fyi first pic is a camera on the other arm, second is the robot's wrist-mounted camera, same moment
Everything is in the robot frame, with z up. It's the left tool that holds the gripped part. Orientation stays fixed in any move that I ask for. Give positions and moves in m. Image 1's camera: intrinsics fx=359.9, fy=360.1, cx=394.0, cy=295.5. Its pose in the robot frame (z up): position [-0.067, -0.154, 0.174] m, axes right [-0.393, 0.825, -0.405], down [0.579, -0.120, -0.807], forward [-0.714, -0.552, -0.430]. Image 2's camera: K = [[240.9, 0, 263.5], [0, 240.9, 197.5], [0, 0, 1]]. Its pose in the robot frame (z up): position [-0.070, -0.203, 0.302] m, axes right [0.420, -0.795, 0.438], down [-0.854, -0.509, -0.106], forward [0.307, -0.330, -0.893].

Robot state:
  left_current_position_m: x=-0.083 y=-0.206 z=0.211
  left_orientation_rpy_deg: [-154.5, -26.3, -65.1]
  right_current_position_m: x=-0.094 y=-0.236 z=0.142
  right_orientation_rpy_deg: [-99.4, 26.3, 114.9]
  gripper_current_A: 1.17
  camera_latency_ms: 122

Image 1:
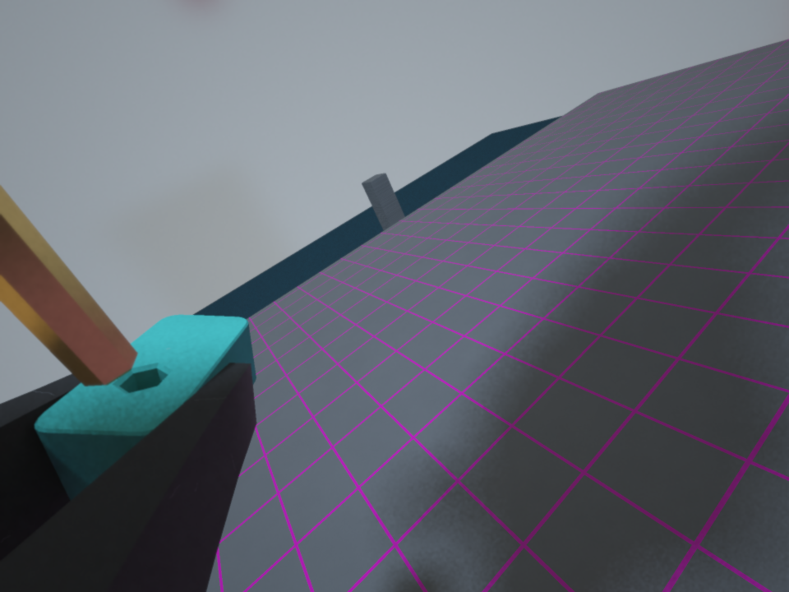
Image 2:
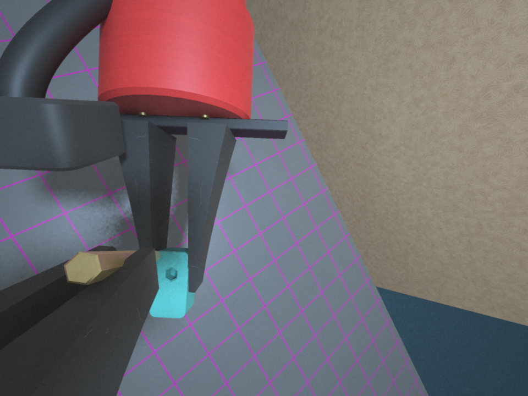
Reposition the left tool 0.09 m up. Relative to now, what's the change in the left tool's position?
x=0.000 y=0.000 z=0.090

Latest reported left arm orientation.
[-154.5, -26.3, -65.1]

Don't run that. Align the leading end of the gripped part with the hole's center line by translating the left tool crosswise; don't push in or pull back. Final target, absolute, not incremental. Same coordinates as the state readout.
x=-0.091 y=-0.216 z=0.213
